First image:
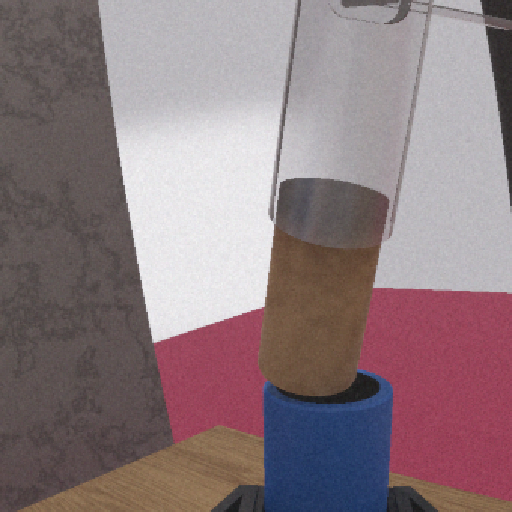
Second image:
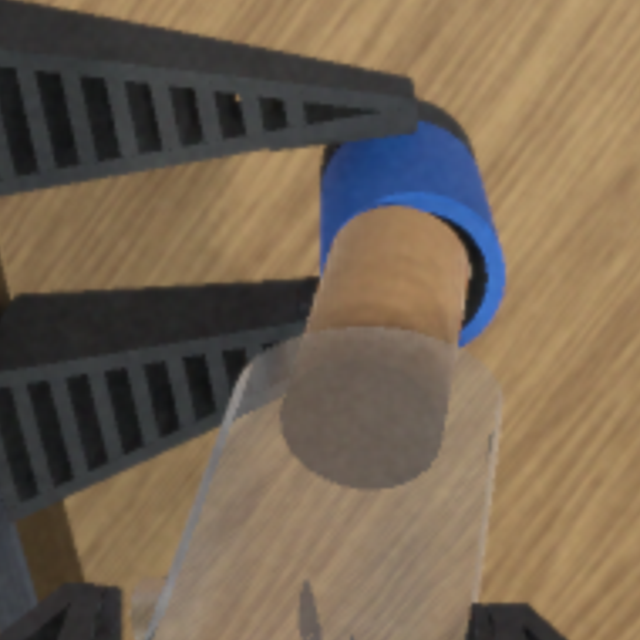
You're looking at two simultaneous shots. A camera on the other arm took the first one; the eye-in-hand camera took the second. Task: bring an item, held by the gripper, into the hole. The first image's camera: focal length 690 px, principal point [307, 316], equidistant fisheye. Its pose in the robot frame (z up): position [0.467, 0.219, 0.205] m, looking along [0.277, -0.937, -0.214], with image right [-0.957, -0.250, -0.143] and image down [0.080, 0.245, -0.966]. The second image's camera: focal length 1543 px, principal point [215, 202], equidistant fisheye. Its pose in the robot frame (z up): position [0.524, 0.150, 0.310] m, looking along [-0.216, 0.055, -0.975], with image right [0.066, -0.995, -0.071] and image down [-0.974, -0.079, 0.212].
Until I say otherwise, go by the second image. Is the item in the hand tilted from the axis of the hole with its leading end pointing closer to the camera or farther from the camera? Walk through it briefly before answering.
If it were straight, the item would be seen about 24° from end-on
It's seen about 33° from end-on
Its rear end leans 33 - 24 = 9° farther from the camera, so its leading end points closer to the camera
=> closer
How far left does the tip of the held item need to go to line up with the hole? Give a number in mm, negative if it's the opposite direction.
-1.1
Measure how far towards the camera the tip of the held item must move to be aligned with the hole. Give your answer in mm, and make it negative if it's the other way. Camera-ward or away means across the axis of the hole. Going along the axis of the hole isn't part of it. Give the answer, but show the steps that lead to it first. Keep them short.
The second image: leading end at [399, 264], hole at [413, 280]
The first image: leading end at [306, 370], hole at [328, 385]
Let g be the gap along the axis, d the offset away from the second image's camera, and s the offset to the right in the second image
s ≈ -1.1 mm
In the second image it looks -1.6 mm out along the axis: 0.41 g + 0.91 d + 0.01 s = -1.6
In the first image it looks 1.7 mm out along the axis: 0.94 g + 0.33 s = 1.7
Solving: g = 2.2 mm, d = -2.7 mm
=> -2.7
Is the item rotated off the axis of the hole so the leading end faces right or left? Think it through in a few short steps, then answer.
Leading end at [399, 264]
30 mm back along its center line: [346, 487]
If it were straight, that would be at [419, 435]
The difference has a component of 79.5 px left
At about 14.18 px/mm, that's 79.5 / 14.18 = 5.6 mm
Its rear end leans asin(5.6 / 30) = 11° that way, so its leading end points right
=> right
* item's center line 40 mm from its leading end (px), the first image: [357, 41]
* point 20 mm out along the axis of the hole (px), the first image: [330, 227]
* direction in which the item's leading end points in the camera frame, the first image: [-0.14, 0.90, 0.42]
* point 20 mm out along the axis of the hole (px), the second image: [427, 385]
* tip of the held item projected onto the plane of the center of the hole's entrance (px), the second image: [398, 254]
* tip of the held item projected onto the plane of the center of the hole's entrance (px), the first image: [306, 387]
